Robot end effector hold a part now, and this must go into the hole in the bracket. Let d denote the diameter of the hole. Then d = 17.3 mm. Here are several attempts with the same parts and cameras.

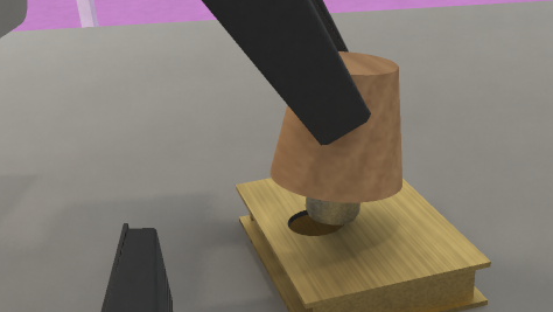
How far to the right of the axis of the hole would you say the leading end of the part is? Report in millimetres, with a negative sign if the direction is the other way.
5.0

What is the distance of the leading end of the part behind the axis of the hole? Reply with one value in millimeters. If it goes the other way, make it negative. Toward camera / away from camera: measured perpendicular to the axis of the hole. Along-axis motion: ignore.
-0.2
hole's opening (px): (316, 221)
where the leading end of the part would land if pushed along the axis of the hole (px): (331, 221)

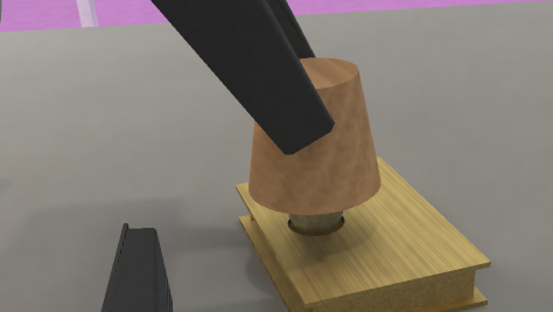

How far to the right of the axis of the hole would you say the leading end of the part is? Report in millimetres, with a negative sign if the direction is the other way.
0.0

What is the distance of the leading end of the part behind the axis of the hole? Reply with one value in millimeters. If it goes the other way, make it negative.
0.0
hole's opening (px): (316, 221)
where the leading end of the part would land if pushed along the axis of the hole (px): (316, 221)

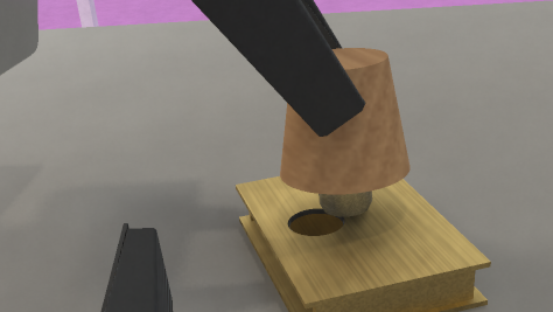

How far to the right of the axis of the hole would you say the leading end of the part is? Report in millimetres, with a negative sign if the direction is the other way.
9.7

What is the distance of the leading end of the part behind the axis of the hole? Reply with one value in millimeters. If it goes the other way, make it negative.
7.4
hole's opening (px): (316, 221)
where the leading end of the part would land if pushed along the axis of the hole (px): (346, 209)

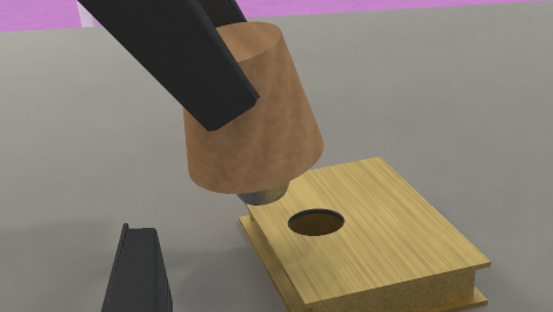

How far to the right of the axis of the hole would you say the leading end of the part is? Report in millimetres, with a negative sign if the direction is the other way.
-15.5

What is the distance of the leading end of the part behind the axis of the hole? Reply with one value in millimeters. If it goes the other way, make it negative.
-3.8
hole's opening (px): (316, 221)
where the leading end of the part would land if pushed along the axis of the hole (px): (267, 231)

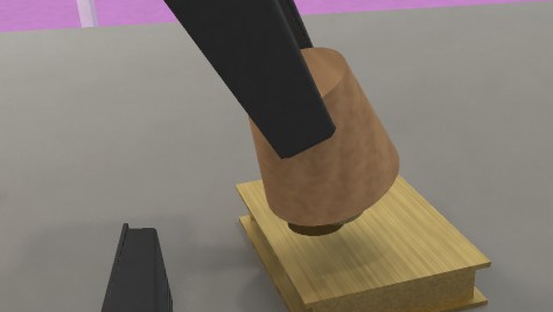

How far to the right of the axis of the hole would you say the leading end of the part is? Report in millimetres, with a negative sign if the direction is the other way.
8.6

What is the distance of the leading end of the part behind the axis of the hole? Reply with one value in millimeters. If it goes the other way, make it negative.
-5.0
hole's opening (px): (316, 221)
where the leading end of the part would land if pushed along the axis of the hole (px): (343, 228)

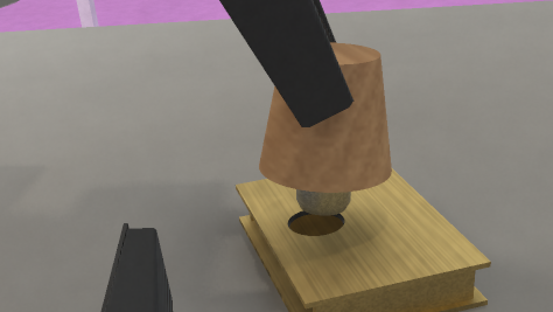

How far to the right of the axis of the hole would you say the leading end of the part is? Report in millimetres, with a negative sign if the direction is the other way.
2.4

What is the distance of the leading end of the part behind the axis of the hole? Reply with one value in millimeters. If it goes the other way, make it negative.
1.9
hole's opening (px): (316, 221)
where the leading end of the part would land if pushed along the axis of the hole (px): (323, 218)
